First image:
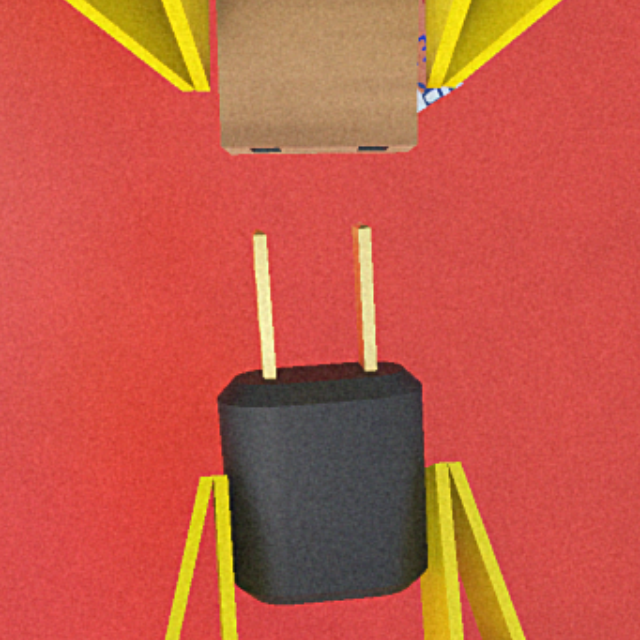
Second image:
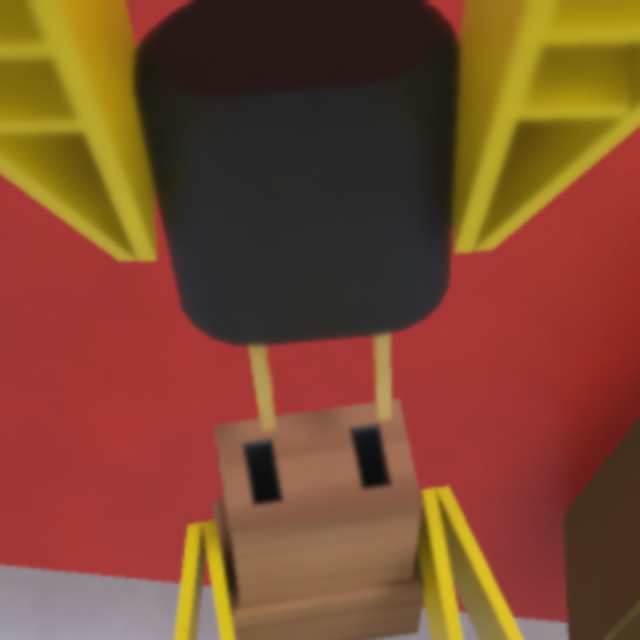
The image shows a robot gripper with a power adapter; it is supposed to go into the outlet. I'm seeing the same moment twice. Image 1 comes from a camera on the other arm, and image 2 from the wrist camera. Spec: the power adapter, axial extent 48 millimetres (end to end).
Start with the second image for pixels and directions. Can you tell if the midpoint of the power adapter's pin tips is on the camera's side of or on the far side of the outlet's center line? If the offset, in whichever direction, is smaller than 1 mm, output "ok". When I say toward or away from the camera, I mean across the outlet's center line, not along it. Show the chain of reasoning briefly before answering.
The second image: tip at x=324, y=402, outlet at x=316, y=464
The first image: tip at x=309, y=227, outlet at x=319, y=149
Let g be the gap along the axis, d the offset away from the second image's camera, and s the offset to the right in the second image
s ≈ 0.9 mm
In the second image it looks 6.6 mm out along the axis: 0.51 g + 0.86 d = 6.6
In the first image it looks 9.2 mm out along the axis: 1.0 g + 0.06 d - 0.01 s = 9.2
Solving: g = 9.1 mm, d = 2.3 mm
Final answer: Far side
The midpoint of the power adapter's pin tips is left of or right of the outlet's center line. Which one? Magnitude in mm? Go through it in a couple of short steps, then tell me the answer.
Tip at x=324, y=402, outlet at x=316, y=464
Gap along the axis ≈ 9.1 mm
Pushed straight in, it lands at x=324, y=446
Its miss has a component of 7.9 px right
Scale that way ≈ 8.59 px/mm
Offset = 7.9 / 8.59 = 0.9 mm
Final answer: Right, 0.9 mm
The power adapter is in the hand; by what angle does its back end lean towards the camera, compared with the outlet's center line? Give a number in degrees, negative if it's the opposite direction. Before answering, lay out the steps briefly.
If it were straight, the power adapter would be seen about 33° from end-on
It's seen about 36° from end-on
Its back end leans 36 - 33 = 3° away from the camera, so its tip points towards the camera
Final answer: -3
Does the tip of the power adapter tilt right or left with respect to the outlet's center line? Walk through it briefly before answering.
Tip at x=324, y=402
30 mm back along its center line: x=307, y=203
If it were straight, that would be at x=325, y=215
The difference has a component of 17.8 px left
At about 11.1 px/mm, that's 17.8 / 11.1 = 1.6 mm
Its back end leans asin(1.6 / 30) = 3° that way, so its tip points right
Final answer: Right
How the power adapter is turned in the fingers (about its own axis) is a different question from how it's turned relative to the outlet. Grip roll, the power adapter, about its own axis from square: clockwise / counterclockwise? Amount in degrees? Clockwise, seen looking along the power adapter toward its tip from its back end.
Counterclockwise, 2 degrees
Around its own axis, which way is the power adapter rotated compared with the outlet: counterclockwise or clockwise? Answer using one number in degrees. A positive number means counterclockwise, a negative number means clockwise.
-5
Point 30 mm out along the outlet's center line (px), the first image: x=322, y=397
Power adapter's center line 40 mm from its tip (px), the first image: x=328, y=532
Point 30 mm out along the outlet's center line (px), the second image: x=315, y=301
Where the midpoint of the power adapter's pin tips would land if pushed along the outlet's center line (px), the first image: x=308, y=150
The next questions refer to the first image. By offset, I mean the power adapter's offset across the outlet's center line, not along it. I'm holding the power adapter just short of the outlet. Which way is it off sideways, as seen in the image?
Left.
